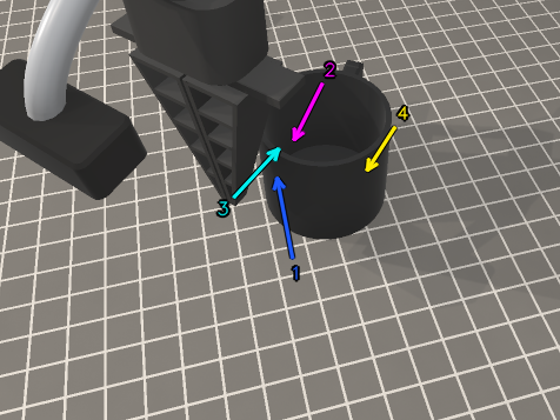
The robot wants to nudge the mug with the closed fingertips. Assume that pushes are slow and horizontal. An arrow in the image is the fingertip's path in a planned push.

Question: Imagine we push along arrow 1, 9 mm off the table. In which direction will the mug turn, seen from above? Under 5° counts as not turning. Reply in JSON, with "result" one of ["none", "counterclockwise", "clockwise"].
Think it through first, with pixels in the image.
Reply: The push goes from (292, 257) to (277, 178).
In the image, it goes mostly up.
The center of mass is at (327, 154). Projected to the push's height, it's at (327, 175).
The push's line passes left of the center of mass.
Pushing up, left of the center of mass, turns it clockwise.
Answer: {"result": "clockwise"}
